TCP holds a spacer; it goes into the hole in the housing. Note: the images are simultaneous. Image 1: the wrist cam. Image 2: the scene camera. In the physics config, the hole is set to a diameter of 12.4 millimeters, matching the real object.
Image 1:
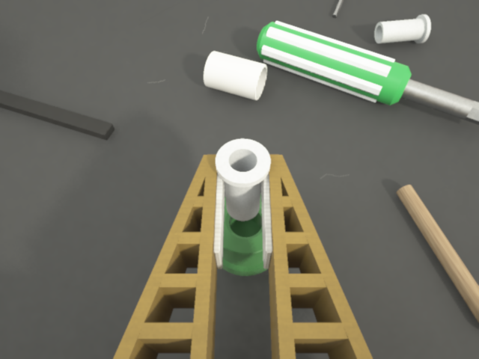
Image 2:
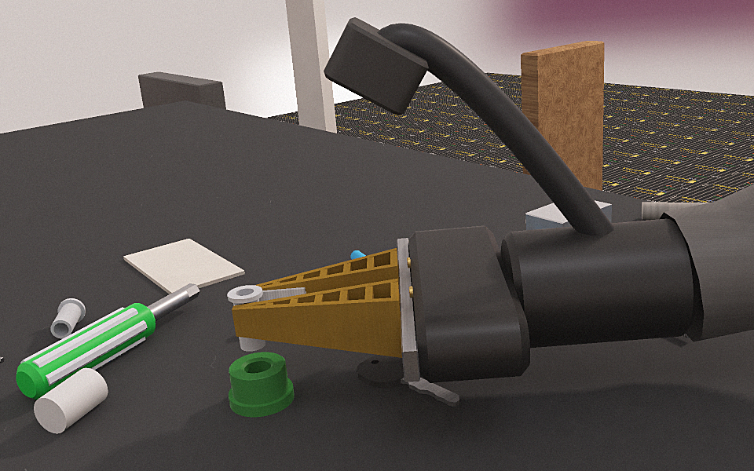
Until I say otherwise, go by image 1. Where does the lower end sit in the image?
[242, 205]
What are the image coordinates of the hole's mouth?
[245, 220]
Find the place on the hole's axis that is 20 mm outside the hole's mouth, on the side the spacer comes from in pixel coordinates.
[246, 193]
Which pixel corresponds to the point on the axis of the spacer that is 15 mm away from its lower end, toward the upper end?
[242, 182]
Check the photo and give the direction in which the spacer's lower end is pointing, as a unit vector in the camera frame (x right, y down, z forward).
[0.00, 0.54, 0.84]
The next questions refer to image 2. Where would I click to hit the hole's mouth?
[257, 365]
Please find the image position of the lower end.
[253, 345]
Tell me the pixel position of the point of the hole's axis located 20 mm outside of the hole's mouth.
[251, 326]
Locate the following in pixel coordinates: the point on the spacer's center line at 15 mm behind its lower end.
[248, 315]
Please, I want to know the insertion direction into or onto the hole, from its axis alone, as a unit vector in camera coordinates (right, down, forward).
[0.08, 0.94, 0.33]
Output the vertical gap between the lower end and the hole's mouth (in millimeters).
10.8
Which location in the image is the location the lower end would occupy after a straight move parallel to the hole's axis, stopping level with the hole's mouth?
[256, 366]
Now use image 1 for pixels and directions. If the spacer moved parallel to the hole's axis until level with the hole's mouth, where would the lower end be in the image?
[242, 219]
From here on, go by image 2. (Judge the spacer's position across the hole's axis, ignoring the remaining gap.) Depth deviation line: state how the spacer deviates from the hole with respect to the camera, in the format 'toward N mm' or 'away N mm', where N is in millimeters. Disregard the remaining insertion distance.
toward 1.0 mm
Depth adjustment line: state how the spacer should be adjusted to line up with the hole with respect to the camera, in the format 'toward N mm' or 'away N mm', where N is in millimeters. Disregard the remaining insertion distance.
away 1.0 mm
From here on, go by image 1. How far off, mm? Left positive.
1.0 mm
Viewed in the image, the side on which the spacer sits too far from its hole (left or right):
Left
